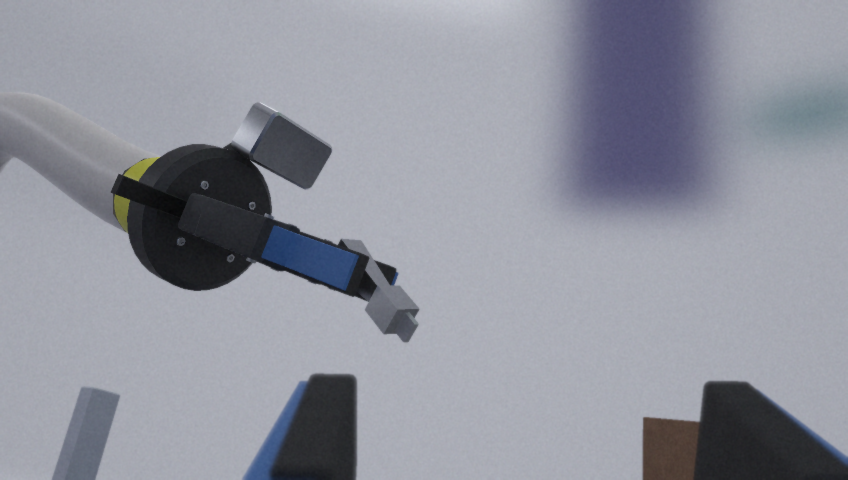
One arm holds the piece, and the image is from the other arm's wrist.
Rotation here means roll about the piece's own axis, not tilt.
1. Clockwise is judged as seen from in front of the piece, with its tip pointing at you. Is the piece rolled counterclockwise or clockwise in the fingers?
Counterclockwise
